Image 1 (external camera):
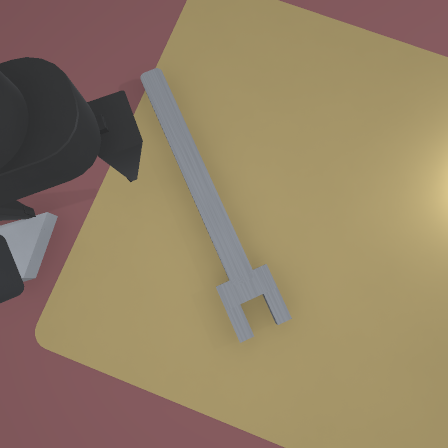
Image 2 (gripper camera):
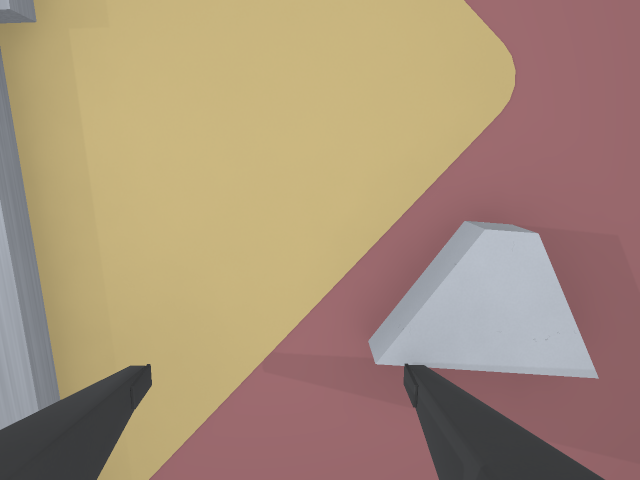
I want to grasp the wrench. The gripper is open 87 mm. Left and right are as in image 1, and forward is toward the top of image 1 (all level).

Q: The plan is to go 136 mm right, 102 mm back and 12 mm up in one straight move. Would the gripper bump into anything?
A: No
